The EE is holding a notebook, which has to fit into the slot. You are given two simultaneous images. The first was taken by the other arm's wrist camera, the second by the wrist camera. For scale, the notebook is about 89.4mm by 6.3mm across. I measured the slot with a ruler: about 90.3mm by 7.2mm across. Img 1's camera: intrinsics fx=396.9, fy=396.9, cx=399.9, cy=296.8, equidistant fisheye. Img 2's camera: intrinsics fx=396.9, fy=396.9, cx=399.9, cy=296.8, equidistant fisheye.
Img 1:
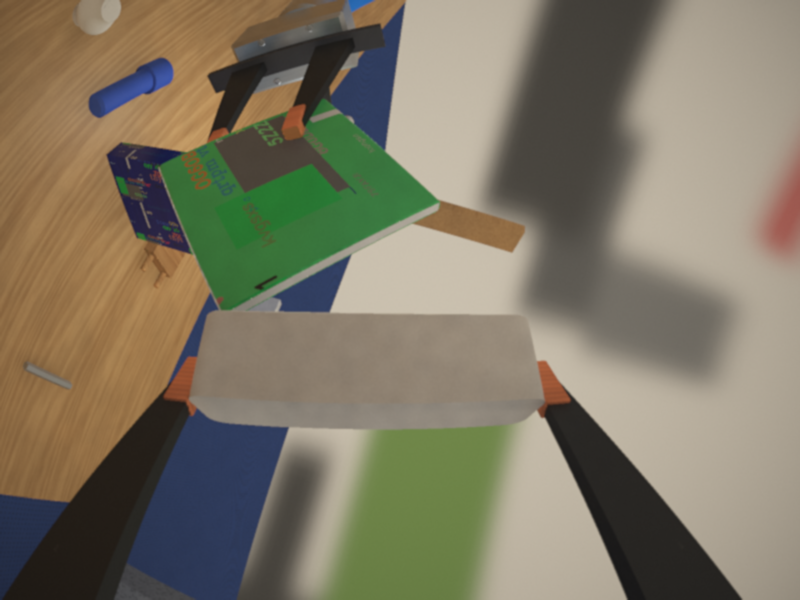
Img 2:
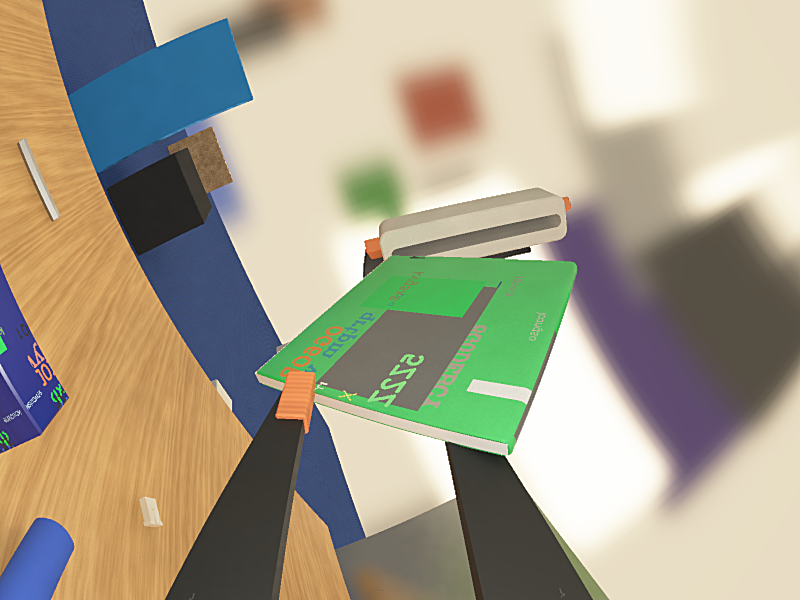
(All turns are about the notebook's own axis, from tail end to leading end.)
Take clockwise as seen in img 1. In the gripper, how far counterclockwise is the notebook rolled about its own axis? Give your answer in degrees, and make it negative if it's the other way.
-18

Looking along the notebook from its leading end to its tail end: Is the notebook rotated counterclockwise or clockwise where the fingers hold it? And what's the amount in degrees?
18 degrees clockwise

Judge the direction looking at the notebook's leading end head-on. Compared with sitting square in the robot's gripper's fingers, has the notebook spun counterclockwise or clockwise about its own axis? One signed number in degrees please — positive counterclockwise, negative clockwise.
-18

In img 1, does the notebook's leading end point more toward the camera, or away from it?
toward

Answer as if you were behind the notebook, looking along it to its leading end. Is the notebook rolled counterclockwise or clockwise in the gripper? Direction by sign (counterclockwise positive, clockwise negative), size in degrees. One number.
18
